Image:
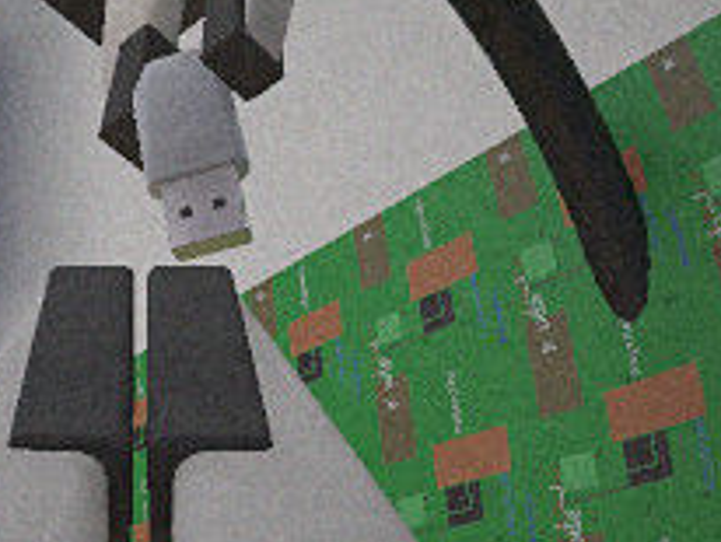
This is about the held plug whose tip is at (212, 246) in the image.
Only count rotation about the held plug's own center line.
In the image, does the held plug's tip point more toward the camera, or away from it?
toward
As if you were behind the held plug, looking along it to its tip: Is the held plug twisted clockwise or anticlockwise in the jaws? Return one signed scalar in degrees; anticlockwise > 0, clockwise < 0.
27
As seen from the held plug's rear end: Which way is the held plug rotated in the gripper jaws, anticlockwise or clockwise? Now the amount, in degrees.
anticlockwise, 27 degrees
